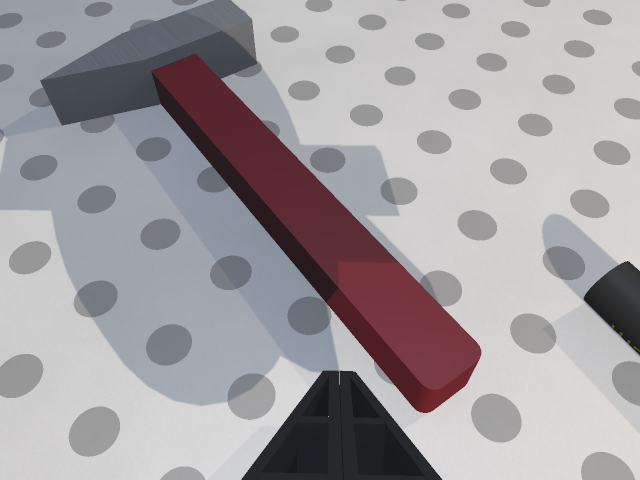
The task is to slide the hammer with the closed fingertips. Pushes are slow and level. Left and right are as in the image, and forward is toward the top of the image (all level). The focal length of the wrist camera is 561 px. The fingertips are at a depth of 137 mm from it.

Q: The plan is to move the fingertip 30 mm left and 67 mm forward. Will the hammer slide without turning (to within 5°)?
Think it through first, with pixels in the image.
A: The push goes from [338, 389] to [238, 186].
In the image, it goes mostly up.
The center of mass is at [181, 71].
The push's line passes through the center of mass.
Pushing up, through the center of mass, slides it with almost no turn.
Answer: Yes
